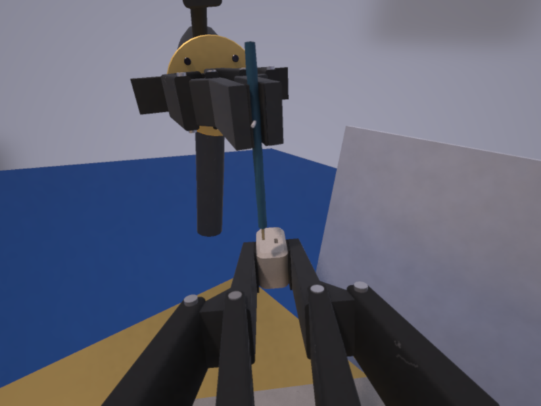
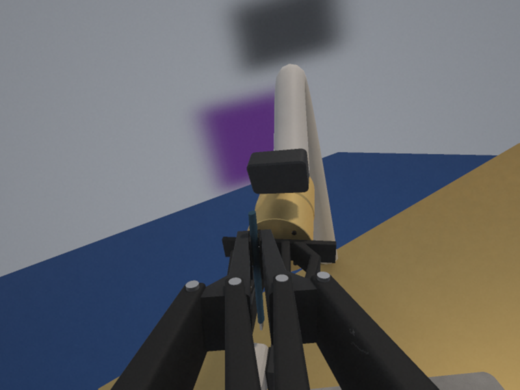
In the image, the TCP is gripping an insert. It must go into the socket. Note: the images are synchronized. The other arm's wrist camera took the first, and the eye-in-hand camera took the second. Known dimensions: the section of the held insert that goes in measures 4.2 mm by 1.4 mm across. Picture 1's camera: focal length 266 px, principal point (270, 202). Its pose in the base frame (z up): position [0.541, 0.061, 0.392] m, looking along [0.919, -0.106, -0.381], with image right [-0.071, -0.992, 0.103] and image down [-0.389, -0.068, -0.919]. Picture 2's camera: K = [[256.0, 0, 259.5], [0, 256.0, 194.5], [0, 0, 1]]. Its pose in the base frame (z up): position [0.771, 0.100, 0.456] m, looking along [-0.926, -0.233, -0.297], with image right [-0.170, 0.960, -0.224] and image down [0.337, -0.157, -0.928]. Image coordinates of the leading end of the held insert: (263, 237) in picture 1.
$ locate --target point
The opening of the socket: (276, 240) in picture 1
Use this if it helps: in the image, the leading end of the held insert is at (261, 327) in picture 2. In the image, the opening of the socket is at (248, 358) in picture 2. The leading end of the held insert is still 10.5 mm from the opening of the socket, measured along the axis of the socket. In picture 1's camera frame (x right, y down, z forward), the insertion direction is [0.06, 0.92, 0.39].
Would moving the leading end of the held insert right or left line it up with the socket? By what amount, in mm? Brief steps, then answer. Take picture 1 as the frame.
Tip at (263, 237), socket at (276, 240)
Gap along the axis ≈ 10.5 mm
Pushed straight in, it lands at (265, 256)
Its miss has a component of 11.9 px left
Scale that way ≈ 1.98 px/mm
Offset = 11.9 / 1.98 = 6.0 mm
Final answer: Right, 6.0 mm
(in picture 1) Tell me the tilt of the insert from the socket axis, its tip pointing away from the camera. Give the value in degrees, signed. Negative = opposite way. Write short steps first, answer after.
If it were straight, the insert would be seen about 60° from end-on
It's seen about 59° from end-on
Its tail end leans 60 - 59 = 1° towards the camera, so its tip points away from the camera
Final answer: 1
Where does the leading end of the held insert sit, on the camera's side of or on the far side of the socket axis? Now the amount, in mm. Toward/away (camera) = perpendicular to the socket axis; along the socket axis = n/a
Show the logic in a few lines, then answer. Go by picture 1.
Picture 1: tip at (263, 237), socket at (276, 240)
Picture 2: tip at (261, 327), socket at (248, 358)
Let g be the gap along the axis, d the offset away from picture 1's camera, and s the offset to the right in picture 1
s ≈ -6.0 mm
In picture 1 it looks 1.8 mm out along the axis: 0.85 g + 0.52 d + 0.01 s = 1.8
In picture 2 it looks 15.0 mm out along the axis: 0.62 g - 0.74 d + 0.27 s = 15.0
Solving: g = 10.5 mm, d = -13.6 mm
Final answer: Camera's side, 13.6 mm
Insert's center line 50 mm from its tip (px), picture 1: (255, 127)
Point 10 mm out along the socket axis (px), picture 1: (275, 224)
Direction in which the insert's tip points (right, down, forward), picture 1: [0.05, 0.91, 0.41]
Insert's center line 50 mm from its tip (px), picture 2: (256, 259)
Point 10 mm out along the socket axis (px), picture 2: (247, 346)
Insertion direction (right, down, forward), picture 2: [0.06, 0.94, 0.33]
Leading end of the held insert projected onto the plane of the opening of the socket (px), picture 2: (262, 340)
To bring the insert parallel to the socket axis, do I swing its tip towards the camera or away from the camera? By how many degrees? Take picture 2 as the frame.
Away, 1°
